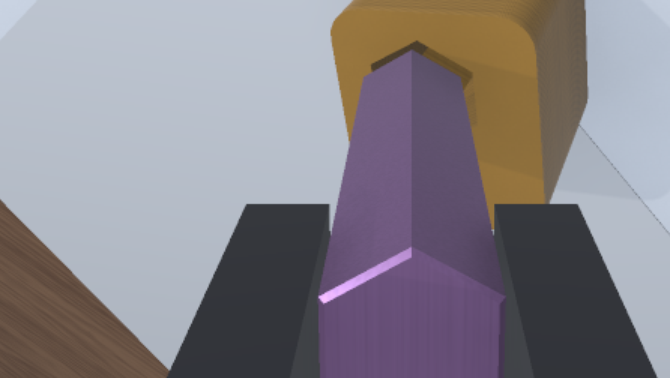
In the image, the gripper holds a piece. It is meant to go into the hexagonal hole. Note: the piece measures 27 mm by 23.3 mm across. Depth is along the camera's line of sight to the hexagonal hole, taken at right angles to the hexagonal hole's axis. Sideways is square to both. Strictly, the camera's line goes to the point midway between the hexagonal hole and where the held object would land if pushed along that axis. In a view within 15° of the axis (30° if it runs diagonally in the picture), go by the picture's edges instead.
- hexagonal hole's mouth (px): x=423, y=95
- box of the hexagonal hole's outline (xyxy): [371, 43, 477, 144]
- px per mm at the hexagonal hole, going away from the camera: 3.2
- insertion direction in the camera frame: [0.35, -0.48, 0.81]
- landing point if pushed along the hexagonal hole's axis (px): x=421, y=88
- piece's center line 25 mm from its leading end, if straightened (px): x=372, y=161

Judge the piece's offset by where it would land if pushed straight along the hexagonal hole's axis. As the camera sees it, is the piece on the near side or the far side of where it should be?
the near side

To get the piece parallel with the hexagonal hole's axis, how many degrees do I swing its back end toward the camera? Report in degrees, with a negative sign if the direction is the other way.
-25

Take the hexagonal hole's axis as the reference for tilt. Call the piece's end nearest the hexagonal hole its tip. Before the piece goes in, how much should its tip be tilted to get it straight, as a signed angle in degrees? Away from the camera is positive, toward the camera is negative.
-25°

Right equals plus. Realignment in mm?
1 mm

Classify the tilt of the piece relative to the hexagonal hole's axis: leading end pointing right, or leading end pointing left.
left

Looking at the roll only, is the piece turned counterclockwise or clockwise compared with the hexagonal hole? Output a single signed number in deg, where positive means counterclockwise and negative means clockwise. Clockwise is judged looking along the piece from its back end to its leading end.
-4
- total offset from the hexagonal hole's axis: 2 mm
